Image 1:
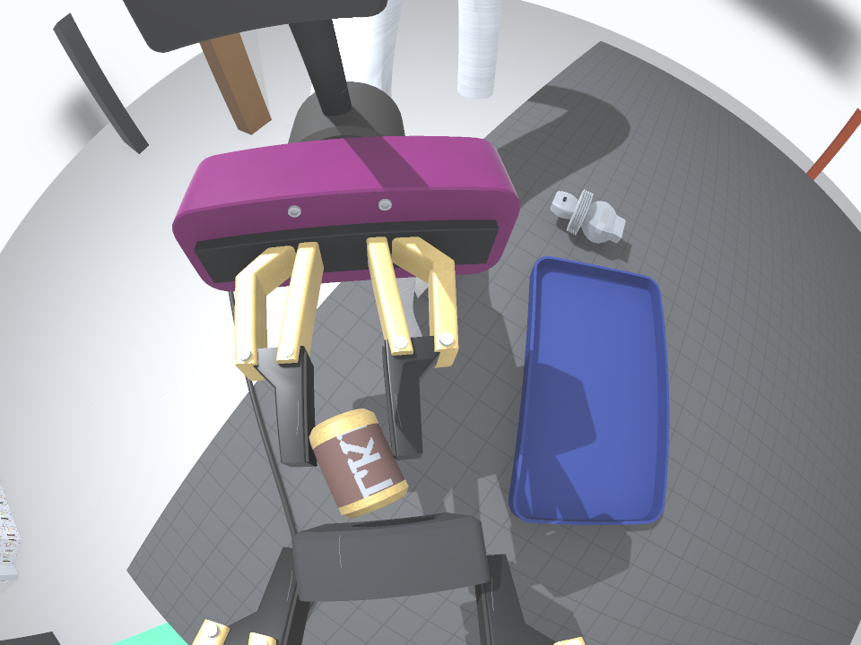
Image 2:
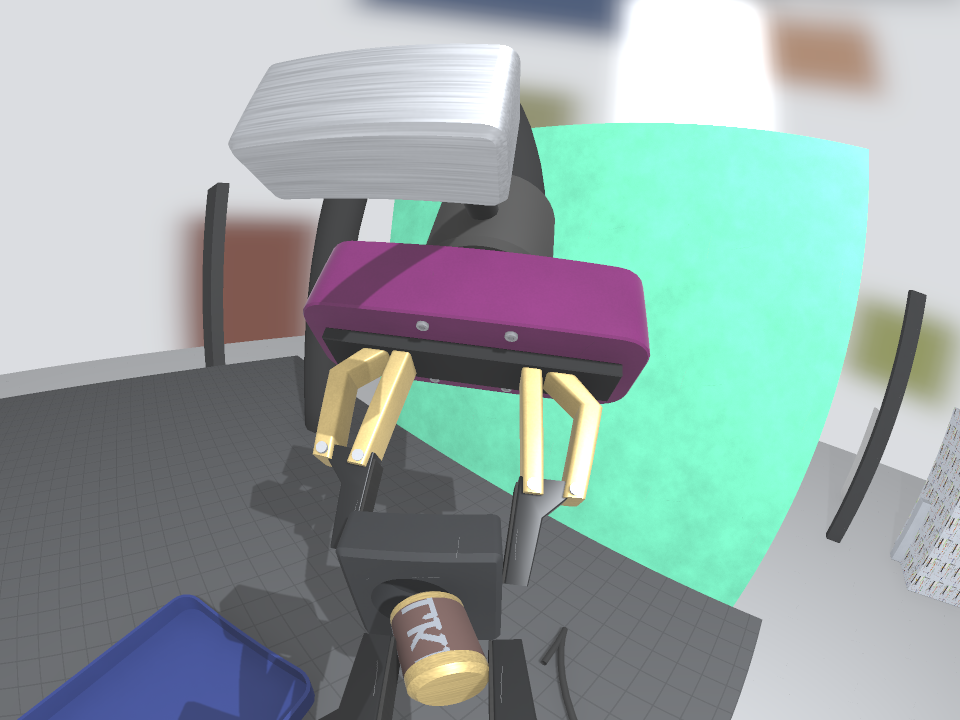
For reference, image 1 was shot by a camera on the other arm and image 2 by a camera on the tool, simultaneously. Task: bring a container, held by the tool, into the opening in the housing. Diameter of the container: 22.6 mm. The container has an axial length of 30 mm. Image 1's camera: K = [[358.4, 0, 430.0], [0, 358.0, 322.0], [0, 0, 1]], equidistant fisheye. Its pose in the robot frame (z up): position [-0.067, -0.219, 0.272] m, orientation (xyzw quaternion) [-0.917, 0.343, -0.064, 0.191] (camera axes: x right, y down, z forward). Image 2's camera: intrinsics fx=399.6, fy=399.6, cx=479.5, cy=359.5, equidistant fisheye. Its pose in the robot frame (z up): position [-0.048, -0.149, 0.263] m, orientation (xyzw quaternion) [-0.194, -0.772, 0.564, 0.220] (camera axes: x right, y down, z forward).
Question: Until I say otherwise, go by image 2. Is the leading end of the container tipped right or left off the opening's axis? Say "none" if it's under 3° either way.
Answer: left
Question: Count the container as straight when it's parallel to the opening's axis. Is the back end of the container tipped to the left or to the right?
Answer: right
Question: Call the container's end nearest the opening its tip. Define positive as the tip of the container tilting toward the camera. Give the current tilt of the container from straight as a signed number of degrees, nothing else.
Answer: -7.9
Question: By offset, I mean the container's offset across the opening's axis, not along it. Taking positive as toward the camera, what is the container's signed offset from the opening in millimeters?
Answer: +6 mm
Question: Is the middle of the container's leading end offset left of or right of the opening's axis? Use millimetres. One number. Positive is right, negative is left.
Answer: +4
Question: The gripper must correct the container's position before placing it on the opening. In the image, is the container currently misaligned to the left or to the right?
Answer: To the right
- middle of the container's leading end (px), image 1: (377, 506)
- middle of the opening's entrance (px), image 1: (396, 522)
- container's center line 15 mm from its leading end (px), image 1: (357, 463)
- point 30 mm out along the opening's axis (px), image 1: (385, 433)
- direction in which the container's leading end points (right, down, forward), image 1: [0.44, 0.84, -0.32]
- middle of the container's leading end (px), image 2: (425, 610)
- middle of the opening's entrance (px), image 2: (414, 604)
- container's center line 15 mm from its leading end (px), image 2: (437, 648)
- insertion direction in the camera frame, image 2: [0.00, -0.35, 0.94]
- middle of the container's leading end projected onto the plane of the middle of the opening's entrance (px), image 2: (427, 596)
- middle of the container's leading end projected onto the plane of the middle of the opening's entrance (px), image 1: (380, 524)
